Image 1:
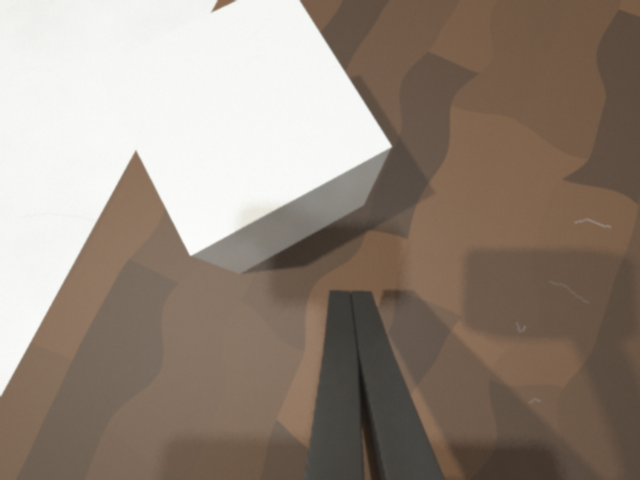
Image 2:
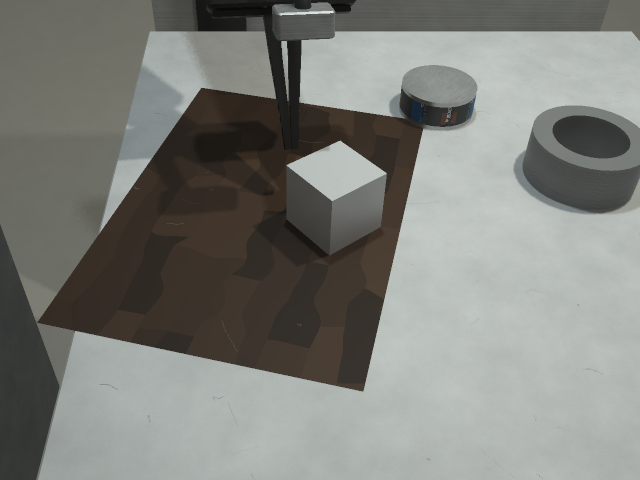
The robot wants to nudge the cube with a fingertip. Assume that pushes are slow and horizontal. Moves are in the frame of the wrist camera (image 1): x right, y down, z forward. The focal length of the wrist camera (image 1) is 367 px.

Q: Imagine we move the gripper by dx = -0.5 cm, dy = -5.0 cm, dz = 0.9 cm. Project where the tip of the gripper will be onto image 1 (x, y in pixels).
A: (332, 150)

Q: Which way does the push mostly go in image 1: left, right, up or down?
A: up

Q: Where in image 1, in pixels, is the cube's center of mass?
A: (258, 151)

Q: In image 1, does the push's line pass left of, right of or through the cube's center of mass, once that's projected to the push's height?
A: Right of it

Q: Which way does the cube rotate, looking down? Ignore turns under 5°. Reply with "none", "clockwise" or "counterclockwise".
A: counterclockwise

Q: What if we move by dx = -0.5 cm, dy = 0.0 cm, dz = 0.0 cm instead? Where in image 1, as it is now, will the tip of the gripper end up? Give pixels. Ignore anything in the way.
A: (332, 307)
